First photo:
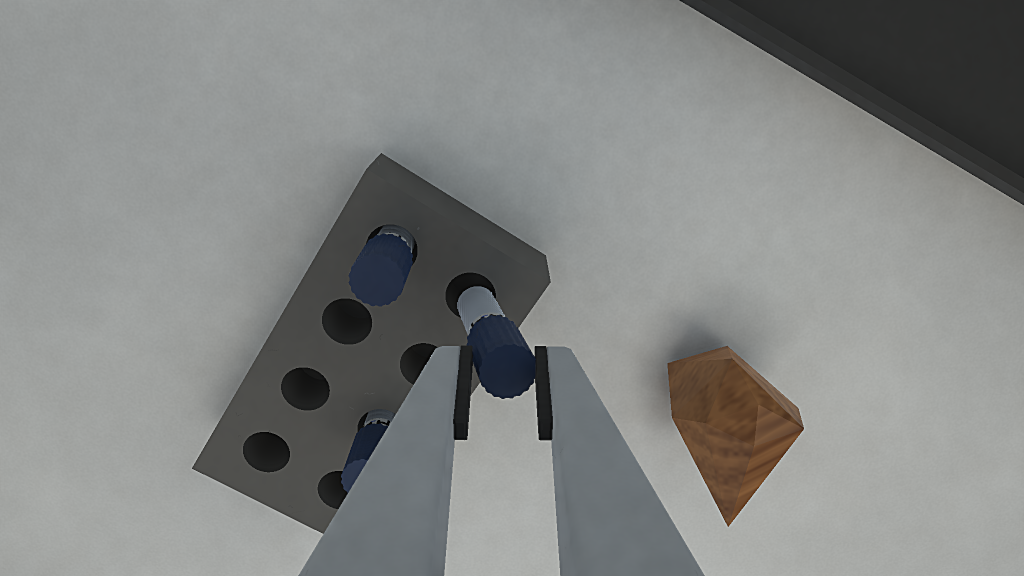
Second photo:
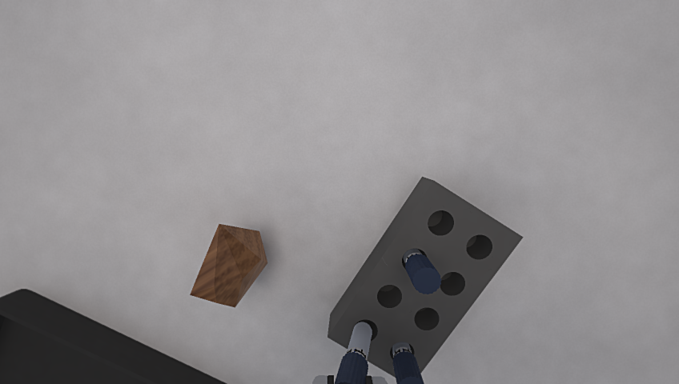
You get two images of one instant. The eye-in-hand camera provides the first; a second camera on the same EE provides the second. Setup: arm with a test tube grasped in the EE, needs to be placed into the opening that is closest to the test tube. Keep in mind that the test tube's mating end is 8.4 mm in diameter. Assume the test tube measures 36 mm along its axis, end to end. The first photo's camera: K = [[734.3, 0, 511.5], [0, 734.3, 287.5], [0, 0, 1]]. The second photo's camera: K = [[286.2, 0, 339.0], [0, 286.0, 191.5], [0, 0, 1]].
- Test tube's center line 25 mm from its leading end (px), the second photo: [353, 371]
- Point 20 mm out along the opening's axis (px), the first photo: [466, 332]
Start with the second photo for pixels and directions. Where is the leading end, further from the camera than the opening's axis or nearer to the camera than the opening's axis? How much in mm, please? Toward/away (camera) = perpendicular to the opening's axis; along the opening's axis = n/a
Nearer, 1.3 mm
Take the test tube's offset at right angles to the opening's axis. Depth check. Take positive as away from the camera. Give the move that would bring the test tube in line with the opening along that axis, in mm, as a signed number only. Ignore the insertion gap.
+1.3
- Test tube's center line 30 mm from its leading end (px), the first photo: [502, 358]
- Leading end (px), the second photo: [363, 329]
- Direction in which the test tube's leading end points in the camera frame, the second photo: [0.23, -0.16, 0.96]
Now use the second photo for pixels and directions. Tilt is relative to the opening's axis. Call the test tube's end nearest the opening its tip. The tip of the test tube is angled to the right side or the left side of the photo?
It is angled to the right side.
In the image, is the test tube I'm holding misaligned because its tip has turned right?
Yes
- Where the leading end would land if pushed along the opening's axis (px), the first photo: [475, 301]
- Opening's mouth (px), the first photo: [470, 296]
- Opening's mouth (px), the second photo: [365, 330]
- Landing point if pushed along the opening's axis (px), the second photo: [363, 328]
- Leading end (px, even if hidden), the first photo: [475, 303]
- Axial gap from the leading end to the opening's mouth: 0.9 mm
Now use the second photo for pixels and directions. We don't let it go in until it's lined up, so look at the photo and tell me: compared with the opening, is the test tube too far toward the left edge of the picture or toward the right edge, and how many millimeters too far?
Toward the left edge, 1.0 mm
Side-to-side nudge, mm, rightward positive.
1.0 mm
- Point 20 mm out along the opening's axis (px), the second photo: [368, 362]
